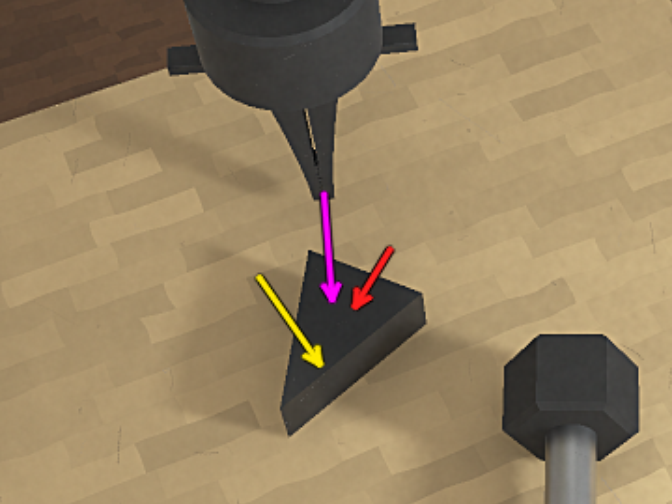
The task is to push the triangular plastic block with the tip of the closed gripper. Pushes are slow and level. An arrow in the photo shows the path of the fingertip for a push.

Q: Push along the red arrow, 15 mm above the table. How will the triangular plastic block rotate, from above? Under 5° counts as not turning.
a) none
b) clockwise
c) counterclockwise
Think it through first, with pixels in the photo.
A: The push goes from [390, 249] to [355, 306].
In the photo, it goes mostly down.
The center of mass is at [341, 330].
The push's line passes through the center of mass.
Pushing down, through the center of mass, slides it with almost no turn.
Answer: a
